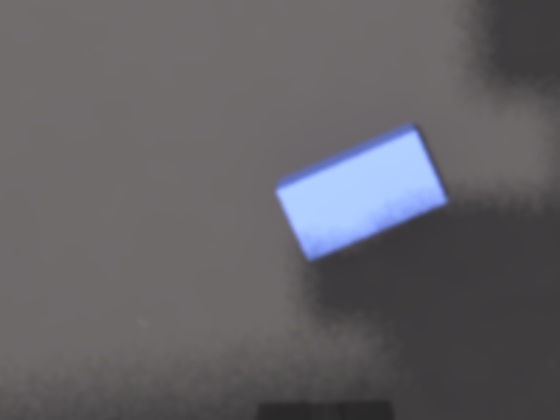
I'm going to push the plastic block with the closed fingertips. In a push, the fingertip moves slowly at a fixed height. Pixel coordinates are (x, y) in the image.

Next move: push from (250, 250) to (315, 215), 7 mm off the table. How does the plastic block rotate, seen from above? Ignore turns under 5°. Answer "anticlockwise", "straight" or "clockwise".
straight
